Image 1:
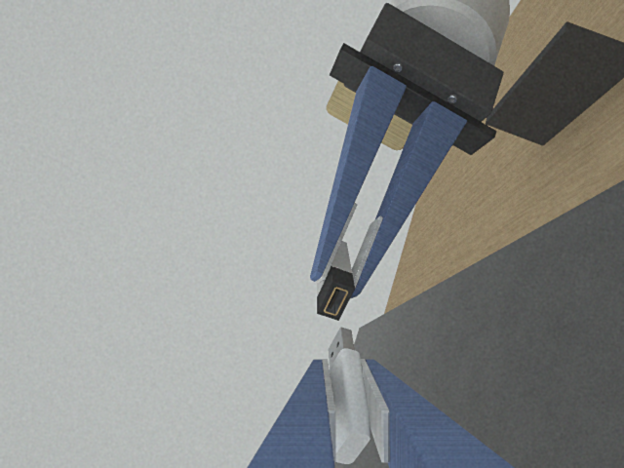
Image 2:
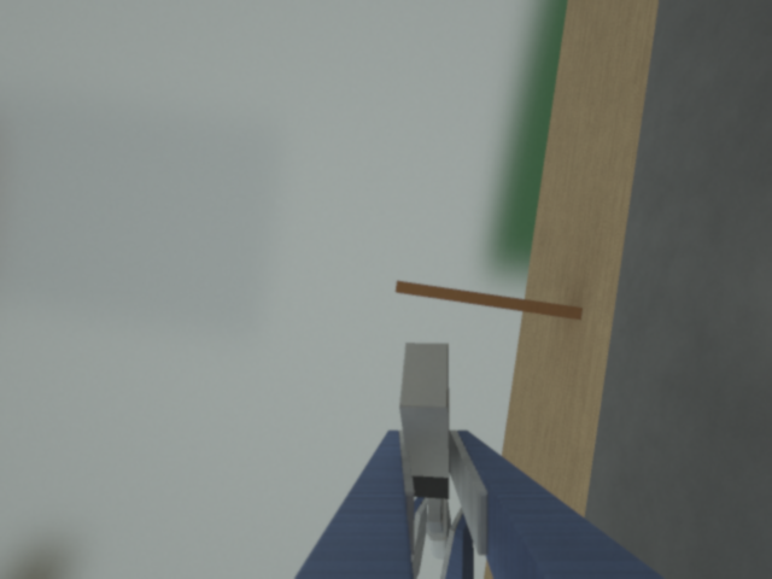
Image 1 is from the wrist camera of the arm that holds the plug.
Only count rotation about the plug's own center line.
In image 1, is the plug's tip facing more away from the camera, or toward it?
Away
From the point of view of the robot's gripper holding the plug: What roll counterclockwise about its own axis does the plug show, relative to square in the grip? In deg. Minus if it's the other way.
-21
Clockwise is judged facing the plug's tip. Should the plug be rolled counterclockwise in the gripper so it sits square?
No
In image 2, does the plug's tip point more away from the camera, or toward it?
Toward
